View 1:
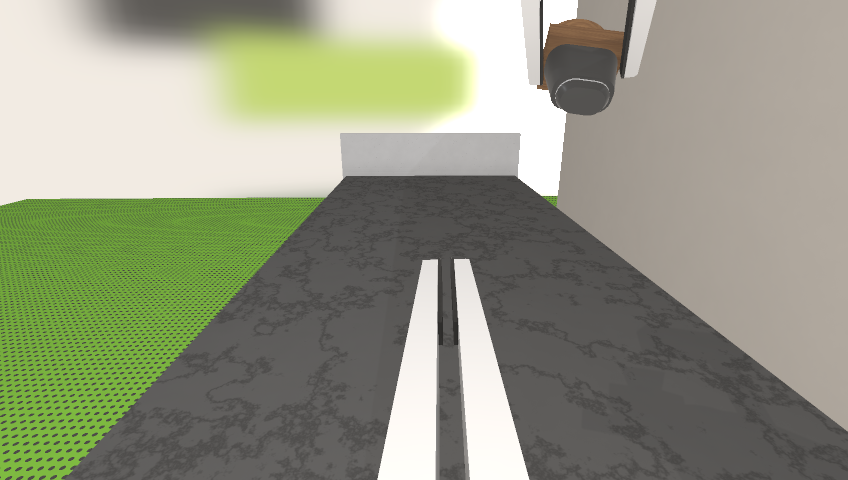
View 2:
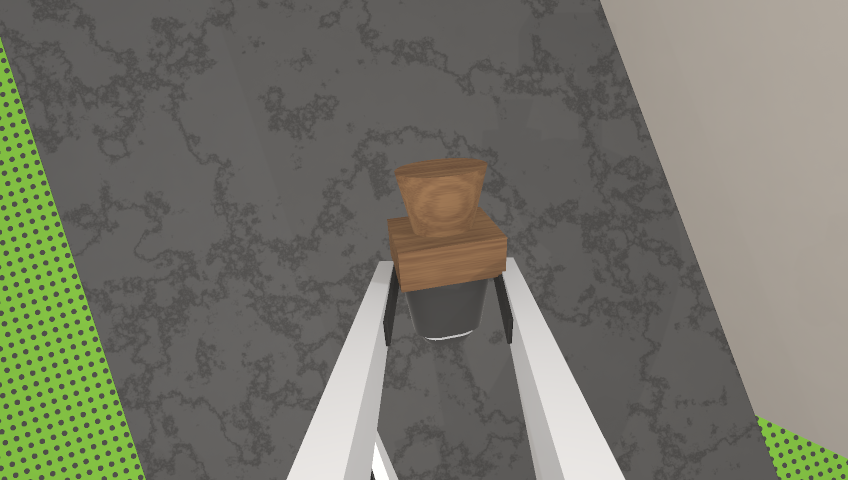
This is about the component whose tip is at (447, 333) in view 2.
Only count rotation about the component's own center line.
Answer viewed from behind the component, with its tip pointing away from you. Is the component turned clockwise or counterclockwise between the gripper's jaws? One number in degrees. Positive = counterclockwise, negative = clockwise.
+14
